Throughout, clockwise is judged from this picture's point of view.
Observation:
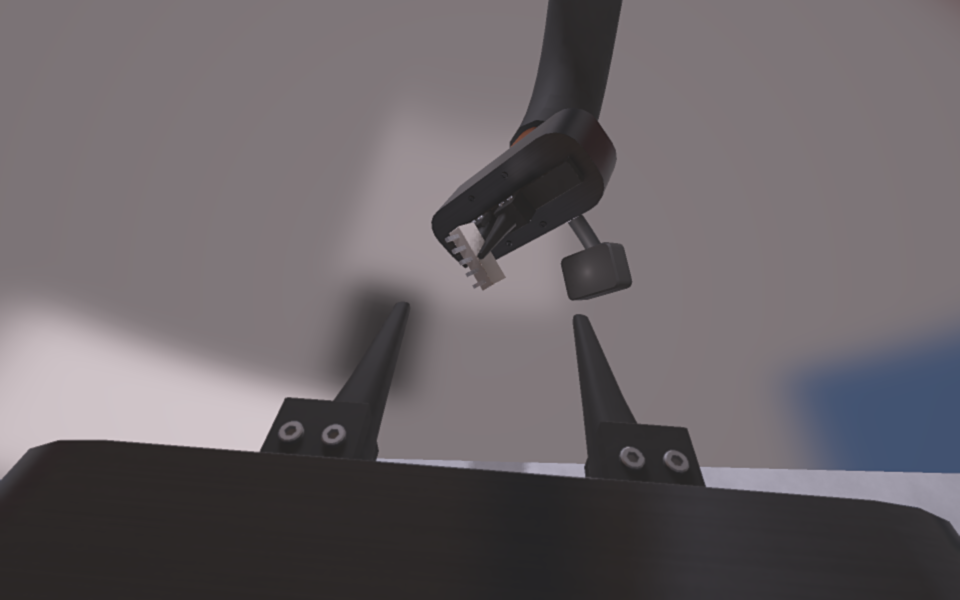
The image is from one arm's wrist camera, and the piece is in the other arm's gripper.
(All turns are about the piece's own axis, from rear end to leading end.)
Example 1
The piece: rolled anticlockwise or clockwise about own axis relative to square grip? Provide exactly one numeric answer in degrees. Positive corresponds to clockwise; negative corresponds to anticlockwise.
-4.6
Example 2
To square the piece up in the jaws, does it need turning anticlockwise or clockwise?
Clockwise
